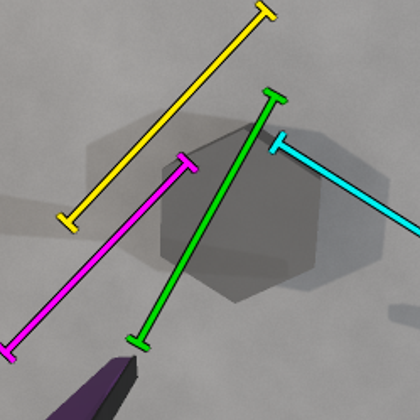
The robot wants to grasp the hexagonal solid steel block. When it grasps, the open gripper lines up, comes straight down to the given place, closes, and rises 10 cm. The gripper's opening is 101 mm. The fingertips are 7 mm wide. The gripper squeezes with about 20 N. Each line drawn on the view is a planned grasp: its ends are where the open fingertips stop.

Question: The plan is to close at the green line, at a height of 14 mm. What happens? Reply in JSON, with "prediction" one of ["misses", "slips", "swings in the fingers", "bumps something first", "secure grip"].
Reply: {"prediction": "secure grip"}
